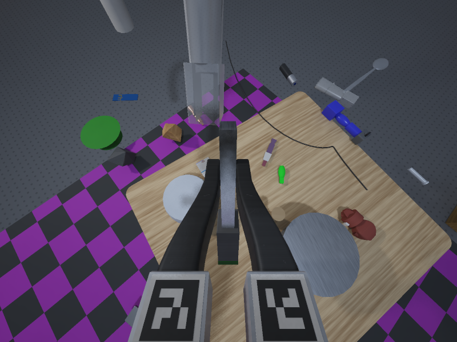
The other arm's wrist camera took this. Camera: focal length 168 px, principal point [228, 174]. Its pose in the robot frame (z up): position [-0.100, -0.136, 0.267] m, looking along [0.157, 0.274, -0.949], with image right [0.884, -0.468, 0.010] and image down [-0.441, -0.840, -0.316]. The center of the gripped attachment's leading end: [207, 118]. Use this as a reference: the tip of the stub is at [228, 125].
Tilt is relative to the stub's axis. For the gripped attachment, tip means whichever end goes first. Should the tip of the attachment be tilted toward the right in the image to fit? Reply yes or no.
yes

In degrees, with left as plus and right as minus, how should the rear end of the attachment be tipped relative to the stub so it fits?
+2°

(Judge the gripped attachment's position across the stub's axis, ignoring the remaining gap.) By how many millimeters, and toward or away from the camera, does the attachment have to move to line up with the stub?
7.4 mm toward the camera.

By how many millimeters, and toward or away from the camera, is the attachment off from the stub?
7.4 mm away from the camera.
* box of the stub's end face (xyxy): [218, 121, 237, 130]

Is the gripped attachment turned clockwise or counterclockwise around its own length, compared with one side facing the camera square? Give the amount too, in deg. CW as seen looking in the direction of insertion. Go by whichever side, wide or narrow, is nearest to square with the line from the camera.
clockwise, 10 degrees

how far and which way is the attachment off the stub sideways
10.5 mm left

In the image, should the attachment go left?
No
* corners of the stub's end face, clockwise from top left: [220, 121], [235, 121], [237, 130], [218, 130]

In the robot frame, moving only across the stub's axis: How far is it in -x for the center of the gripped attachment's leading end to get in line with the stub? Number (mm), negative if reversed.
-7.1
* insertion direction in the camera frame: [0.00, 0.85, 0.53]

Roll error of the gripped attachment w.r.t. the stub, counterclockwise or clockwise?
clockwise

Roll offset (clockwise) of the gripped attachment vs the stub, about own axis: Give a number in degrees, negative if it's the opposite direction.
4

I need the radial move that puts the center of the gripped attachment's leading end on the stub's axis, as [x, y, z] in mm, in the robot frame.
[7.1, -9.7, 4.4]

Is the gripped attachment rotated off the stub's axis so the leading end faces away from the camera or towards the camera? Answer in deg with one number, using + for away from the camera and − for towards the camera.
1
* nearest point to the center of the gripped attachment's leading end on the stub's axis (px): [228, 121]
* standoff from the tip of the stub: 1.7 mm
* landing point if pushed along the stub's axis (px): [207, 121]

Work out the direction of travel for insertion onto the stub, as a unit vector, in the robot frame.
[-0.29, -0.56, -0.77]
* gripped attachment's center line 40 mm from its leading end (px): [204, 17]

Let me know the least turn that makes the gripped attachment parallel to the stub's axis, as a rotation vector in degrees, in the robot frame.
[-2, -1, 1]
